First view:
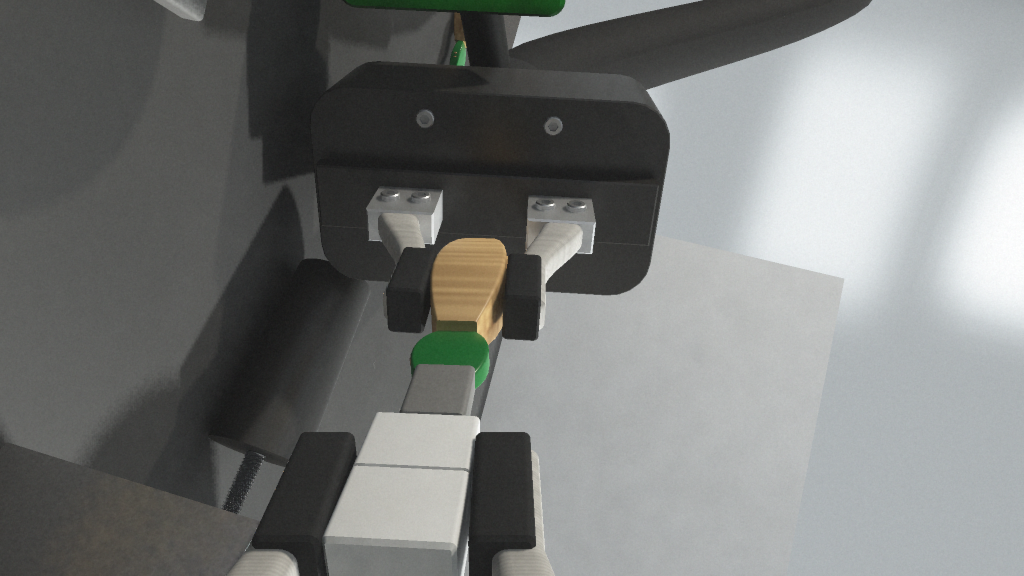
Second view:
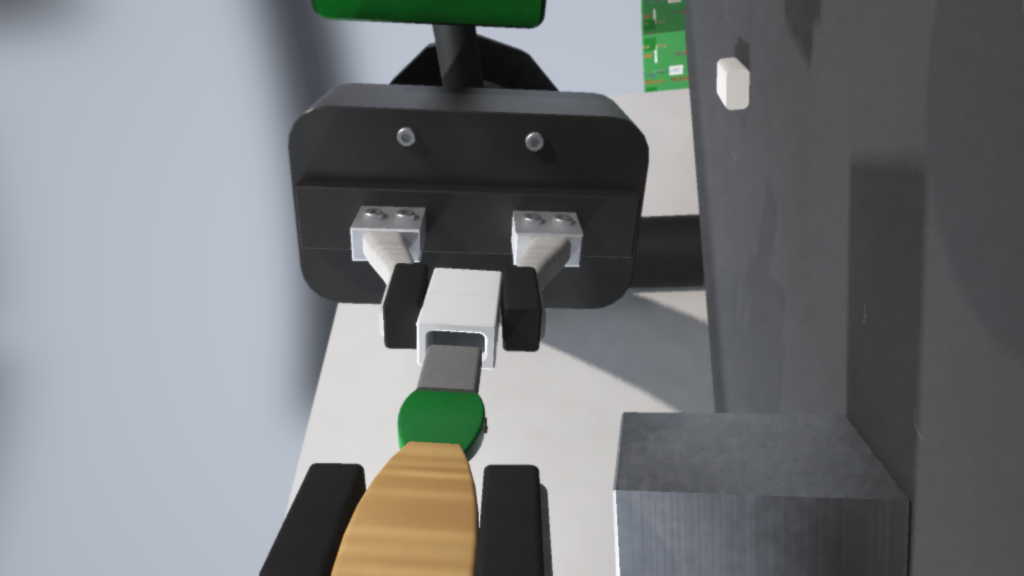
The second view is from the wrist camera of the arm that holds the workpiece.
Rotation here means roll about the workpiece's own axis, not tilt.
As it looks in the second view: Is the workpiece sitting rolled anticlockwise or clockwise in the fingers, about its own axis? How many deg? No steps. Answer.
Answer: 3° clockwise

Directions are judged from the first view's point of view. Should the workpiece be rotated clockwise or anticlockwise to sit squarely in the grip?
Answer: clockwise
